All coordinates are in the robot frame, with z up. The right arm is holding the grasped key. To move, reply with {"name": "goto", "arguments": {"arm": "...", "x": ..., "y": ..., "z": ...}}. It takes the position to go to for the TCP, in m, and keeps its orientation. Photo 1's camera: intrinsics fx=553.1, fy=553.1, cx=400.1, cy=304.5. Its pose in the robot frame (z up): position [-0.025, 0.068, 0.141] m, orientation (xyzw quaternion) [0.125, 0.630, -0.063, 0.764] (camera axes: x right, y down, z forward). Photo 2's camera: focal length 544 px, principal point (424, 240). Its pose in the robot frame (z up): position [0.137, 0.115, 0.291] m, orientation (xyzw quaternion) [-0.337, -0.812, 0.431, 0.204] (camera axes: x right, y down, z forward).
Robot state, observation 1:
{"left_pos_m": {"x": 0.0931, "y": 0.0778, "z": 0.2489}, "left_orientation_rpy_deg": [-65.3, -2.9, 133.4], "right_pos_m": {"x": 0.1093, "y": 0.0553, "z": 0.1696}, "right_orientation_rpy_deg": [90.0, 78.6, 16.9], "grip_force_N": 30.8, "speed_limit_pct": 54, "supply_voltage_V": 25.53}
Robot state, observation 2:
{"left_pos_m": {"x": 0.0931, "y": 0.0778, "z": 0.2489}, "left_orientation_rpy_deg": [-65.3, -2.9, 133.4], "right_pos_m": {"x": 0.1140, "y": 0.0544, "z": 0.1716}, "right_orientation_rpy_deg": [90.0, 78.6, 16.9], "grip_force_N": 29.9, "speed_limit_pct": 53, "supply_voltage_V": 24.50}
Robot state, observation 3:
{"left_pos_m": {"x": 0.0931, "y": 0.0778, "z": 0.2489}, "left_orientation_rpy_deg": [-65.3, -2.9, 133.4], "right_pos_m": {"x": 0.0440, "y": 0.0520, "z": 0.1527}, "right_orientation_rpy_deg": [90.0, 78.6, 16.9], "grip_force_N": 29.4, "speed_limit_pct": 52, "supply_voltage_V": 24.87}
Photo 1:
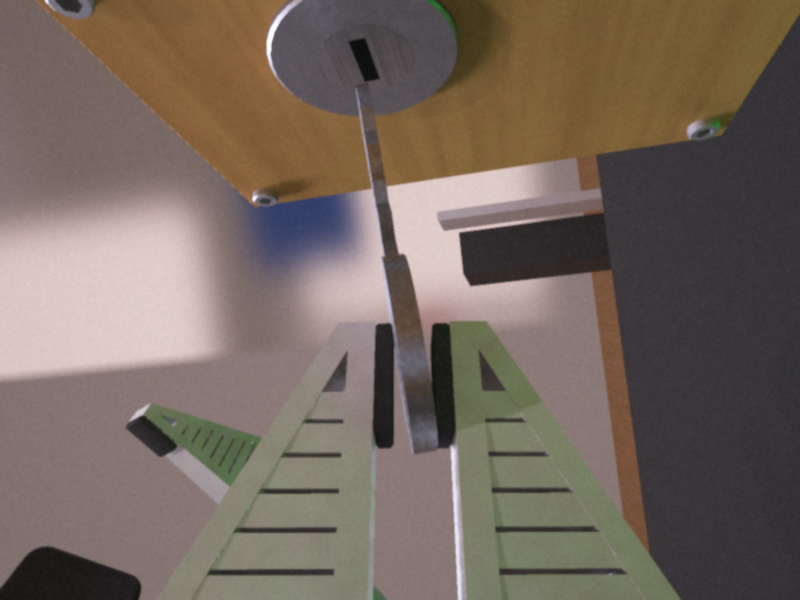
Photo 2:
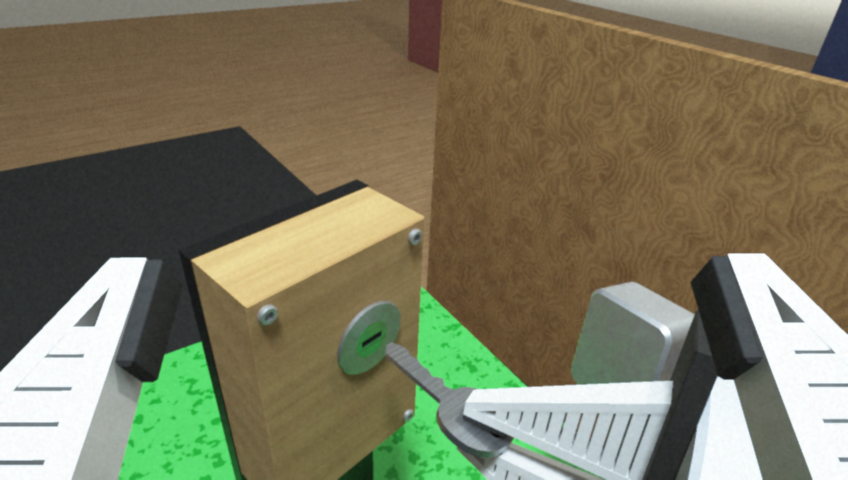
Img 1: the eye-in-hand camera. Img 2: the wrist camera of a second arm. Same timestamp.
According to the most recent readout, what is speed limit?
52%
